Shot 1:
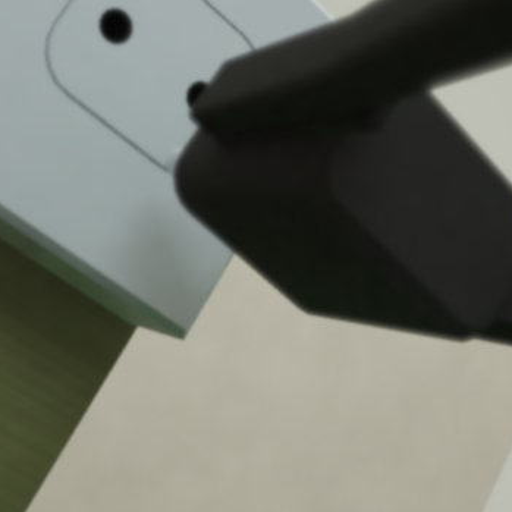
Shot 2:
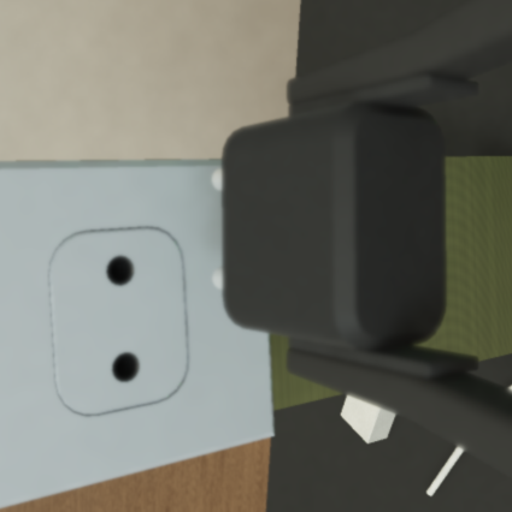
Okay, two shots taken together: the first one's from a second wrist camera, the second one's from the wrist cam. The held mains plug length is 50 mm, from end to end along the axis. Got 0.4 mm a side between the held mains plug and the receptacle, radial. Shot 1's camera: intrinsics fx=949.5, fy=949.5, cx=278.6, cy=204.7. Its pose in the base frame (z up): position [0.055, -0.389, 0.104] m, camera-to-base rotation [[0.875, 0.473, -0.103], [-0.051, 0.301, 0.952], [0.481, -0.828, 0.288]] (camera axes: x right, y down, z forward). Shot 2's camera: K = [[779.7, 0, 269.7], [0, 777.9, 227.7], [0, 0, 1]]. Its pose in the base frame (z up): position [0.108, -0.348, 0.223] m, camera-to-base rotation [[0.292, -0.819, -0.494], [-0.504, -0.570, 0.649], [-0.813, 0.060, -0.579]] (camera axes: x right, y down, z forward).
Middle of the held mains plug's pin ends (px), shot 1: [218, 200]
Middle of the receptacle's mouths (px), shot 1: [159, 63]
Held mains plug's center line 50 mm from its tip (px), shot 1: [438, 204]
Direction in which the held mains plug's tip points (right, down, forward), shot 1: [-0.56, -0.01, 0.83]
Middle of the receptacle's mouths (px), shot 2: [123, 319]
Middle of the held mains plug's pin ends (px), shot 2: [220, 228]
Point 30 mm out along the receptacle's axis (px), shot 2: [201, 336]
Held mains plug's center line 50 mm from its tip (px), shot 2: [401, 225]
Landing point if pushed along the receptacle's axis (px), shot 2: [190, 228]
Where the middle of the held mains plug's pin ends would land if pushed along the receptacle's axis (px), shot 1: [184, 199]

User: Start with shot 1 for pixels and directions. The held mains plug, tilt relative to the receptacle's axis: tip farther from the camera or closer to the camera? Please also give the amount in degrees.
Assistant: Closer, 1 degree

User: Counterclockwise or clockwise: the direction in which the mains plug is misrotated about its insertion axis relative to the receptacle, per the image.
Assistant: clockwise

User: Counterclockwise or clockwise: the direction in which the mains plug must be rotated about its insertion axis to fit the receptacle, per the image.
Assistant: counterclockwise

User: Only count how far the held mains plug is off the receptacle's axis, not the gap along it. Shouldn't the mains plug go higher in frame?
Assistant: Yes

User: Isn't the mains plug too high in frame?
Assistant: No

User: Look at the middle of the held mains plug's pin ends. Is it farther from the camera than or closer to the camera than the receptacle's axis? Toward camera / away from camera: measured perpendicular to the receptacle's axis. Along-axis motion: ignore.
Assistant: Farther

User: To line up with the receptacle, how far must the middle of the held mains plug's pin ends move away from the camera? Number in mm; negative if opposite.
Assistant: -2.1
